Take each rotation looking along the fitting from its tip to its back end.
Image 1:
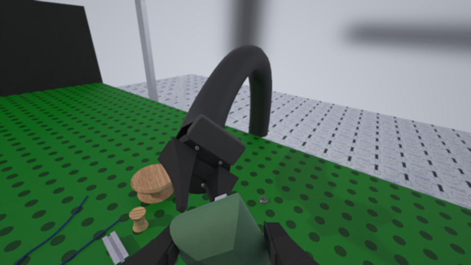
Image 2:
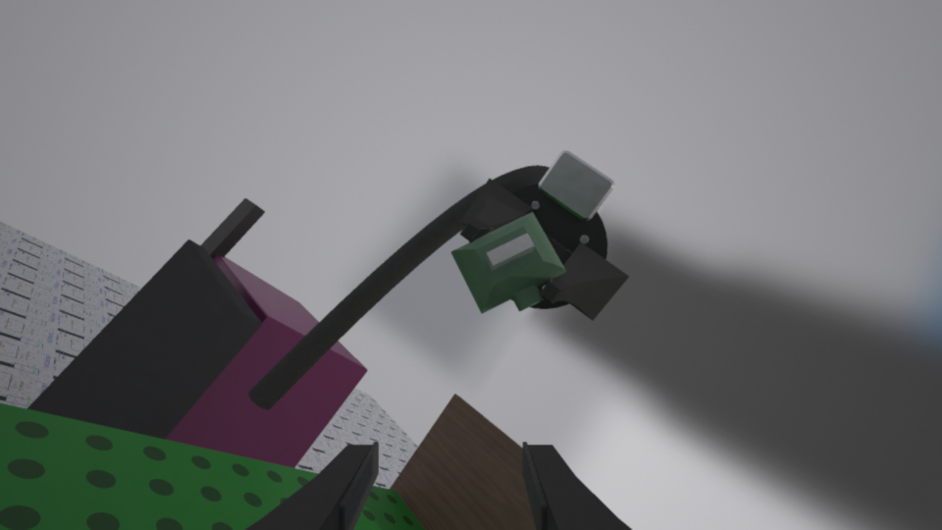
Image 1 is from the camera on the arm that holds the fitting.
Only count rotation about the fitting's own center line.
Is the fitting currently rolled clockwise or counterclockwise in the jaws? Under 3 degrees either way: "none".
clockwise
